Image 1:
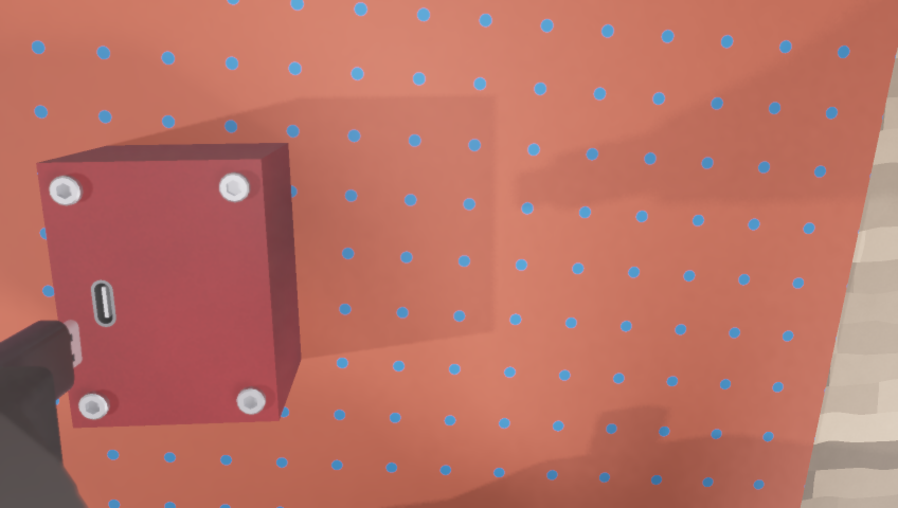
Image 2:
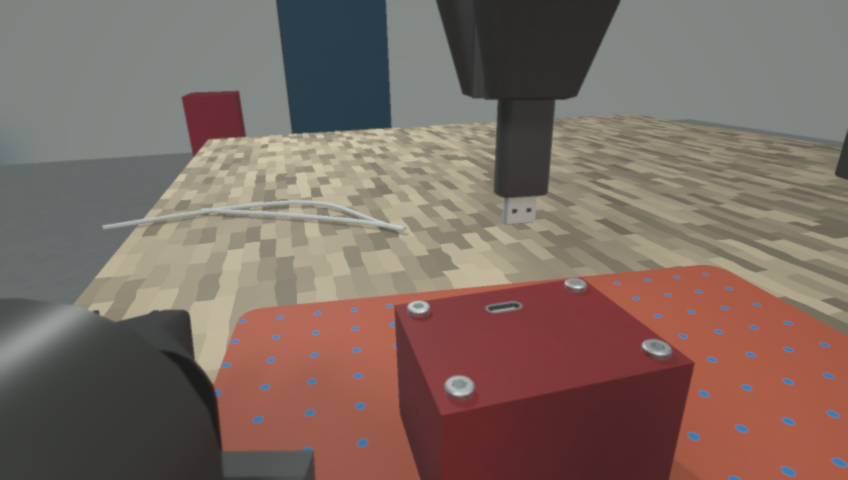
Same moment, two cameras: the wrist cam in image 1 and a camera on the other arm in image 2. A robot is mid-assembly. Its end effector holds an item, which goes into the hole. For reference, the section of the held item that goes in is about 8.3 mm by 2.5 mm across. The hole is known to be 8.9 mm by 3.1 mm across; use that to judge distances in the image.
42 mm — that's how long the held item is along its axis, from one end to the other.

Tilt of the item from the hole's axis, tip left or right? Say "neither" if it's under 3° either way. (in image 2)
neither
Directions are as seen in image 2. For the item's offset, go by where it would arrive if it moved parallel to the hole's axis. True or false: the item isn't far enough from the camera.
True
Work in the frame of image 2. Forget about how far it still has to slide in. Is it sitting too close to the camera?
Yes
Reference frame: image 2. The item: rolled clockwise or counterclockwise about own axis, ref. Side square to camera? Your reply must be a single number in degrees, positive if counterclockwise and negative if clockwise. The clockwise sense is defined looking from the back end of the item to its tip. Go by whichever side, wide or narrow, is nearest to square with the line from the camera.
26
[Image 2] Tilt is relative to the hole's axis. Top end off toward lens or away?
away
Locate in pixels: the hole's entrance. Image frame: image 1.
(103, 303)
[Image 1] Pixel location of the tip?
(73, 341)
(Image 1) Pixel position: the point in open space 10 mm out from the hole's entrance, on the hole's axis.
(84, 318)
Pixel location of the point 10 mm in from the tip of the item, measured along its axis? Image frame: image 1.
(45, 361)
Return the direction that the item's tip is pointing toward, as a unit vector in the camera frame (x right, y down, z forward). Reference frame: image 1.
[-0.01, -0.21, 0.98]
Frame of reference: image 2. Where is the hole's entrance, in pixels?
(503, 307)
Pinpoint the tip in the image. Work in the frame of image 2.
(518, 222)
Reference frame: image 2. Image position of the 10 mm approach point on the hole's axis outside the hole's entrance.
(505, 273)
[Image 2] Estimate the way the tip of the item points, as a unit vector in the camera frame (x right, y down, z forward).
[0.00, 0.95, 0.32]
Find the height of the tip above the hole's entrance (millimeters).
25.5 mm
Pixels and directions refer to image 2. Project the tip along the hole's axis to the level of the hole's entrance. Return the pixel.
(513, 315)
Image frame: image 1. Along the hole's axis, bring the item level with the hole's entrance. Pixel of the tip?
(125, 299)
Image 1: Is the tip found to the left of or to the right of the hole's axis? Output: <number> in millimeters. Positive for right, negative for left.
4.5
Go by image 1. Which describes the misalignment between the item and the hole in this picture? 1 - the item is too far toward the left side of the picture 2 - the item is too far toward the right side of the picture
2
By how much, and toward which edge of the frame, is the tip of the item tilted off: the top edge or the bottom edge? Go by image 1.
2° toward the bottom edge
